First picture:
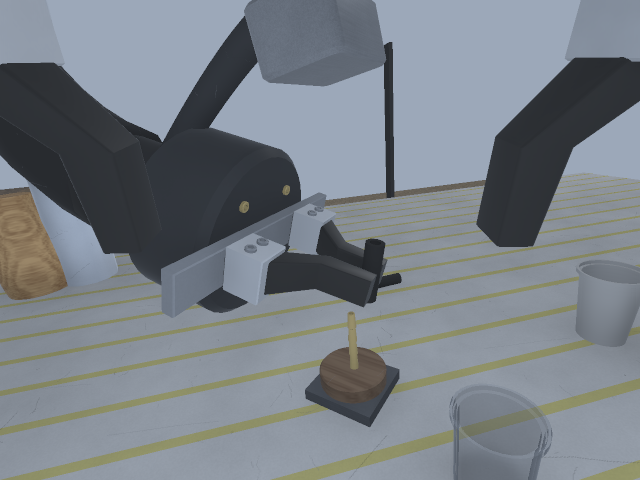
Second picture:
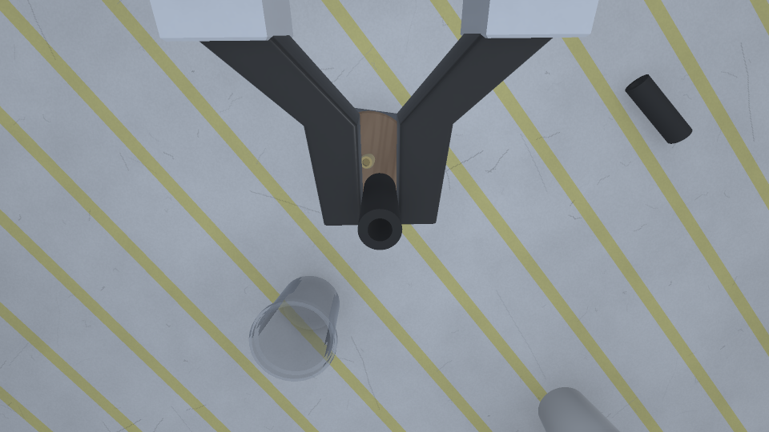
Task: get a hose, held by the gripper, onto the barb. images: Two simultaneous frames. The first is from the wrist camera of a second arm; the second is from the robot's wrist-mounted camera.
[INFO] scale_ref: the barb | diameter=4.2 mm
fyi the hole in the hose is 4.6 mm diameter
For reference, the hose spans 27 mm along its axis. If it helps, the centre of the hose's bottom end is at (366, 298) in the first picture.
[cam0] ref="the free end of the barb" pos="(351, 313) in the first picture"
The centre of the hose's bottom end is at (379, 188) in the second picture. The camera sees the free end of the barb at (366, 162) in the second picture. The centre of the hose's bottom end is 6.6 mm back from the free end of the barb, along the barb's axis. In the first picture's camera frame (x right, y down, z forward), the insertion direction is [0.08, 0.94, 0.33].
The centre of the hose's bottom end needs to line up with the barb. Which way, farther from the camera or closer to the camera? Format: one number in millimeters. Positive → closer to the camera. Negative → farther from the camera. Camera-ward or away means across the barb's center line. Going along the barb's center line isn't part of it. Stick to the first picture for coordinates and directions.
1.0
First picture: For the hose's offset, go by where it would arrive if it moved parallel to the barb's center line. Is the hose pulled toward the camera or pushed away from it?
pushed
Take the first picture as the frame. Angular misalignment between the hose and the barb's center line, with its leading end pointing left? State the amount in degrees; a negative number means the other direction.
9
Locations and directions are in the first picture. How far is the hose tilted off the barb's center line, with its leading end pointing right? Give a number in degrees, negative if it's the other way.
-9
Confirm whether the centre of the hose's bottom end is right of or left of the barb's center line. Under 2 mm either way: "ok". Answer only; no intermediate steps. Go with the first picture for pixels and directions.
Right
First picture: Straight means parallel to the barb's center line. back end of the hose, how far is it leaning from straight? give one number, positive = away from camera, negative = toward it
-4°
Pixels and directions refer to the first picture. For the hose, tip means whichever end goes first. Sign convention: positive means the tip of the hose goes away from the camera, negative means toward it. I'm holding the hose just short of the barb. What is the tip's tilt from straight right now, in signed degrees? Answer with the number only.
4
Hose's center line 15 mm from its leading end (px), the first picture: (371, 268)
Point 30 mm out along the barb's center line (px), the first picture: (347, 251)
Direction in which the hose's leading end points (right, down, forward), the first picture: [-0.08, 0.91, 0.40]
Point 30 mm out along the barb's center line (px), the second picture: (360, 167)
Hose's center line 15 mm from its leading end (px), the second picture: (379, 207)
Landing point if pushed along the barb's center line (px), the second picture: (379, 185)
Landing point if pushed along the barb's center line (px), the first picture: (367, 311)
